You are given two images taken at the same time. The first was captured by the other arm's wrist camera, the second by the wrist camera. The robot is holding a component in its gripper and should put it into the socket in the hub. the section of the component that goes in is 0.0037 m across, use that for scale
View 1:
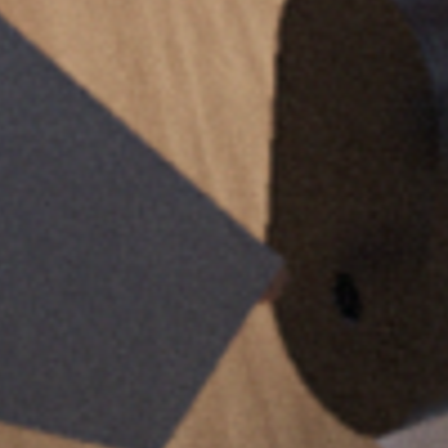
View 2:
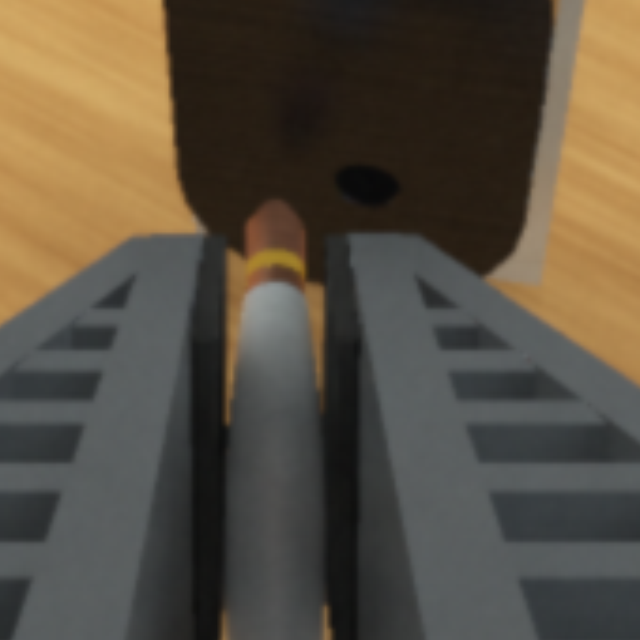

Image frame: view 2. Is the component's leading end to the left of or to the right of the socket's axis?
left
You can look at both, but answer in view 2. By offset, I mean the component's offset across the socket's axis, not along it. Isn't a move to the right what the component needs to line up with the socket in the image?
Yes
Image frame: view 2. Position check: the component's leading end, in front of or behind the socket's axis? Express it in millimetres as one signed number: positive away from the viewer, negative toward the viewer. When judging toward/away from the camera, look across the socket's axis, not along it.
0.7
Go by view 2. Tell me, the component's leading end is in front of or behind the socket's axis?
behind
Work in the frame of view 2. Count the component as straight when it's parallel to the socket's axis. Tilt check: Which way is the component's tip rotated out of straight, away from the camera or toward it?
The tip is rotated 11° away from the camera.
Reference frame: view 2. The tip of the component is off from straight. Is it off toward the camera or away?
away
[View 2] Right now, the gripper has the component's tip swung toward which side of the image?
Left
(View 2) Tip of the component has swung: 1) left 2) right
1
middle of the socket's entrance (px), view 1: (346, 297)
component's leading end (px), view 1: (281, 276)
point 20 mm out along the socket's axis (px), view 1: (129, 364)
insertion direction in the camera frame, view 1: [0.77, -0.19, 0.61]
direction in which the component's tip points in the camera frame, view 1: [0.61, -0.10, 0.79]
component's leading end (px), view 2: (275, 209)
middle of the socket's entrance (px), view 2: (366, 186)
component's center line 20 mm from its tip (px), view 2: (275, 444)
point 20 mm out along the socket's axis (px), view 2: (313, 447)
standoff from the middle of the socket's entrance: 2.8 mm
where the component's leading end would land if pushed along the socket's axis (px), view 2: (283, 175)
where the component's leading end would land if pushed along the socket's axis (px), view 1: (309, 268)
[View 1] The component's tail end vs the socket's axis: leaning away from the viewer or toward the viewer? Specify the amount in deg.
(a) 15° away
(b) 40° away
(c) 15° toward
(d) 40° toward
c
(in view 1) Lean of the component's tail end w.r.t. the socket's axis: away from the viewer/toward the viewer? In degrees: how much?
15° toward
